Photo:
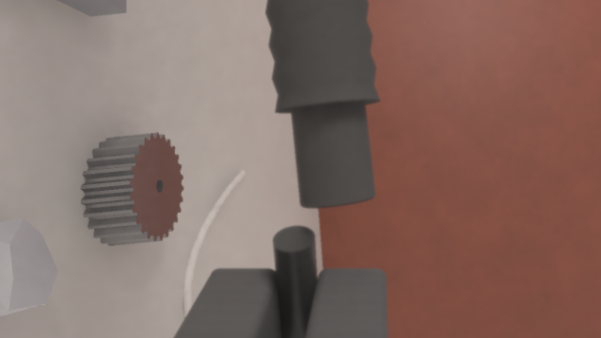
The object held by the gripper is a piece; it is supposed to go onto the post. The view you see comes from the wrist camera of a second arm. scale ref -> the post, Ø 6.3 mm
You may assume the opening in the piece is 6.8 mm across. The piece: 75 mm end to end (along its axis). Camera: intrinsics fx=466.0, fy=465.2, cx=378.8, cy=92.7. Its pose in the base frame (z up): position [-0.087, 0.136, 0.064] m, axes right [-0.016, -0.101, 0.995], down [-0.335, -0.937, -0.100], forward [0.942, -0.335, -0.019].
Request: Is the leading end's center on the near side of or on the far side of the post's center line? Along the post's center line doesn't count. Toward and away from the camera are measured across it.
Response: Far side
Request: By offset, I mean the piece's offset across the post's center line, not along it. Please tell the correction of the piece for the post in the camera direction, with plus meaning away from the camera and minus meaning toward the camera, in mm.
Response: -5 mm
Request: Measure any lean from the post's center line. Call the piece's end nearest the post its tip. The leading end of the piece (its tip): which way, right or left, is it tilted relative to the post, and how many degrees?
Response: Right, 3°
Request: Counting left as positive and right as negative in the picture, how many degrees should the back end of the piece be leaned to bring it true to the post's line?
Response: -3°
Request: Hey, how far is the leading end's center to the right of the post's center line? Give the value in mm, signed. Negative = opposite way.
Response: 7
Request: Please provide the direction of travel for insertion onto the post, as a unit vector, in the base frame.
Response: [0.00, -0.99, -0.10]
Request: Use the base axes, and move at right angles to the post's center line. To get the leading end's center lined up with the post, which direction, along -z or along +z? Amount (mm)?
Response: -z, 6 mm
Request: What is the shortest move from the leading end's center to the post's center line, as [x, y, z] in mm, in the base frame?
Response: [-5.7, 0.6, -6.3]
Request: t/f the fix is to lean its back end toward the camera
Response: true
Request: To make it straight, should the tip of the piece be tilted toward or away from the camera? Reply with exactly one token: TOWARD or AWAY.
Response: AWAY
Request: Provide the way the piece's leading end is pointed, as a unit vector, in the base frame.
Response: [-0.43, -0.90, 0.02]
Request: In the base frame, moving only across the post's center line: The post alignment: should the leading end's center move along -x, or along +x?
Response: -x
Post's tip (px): (294, 238)
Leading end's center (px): (338, 201)
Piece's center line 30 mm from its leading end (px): (318, 18)
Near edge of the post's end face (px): (293, 251)
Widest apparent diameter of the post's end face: 43 px
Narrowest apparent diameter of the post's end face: 26 px
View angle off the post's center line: 54°
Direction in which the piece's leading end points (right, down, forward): [0.12, 0.99, -0.10]
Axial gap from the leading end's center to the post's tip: 3 mm
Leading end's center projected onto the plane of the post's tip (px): (338, 215)
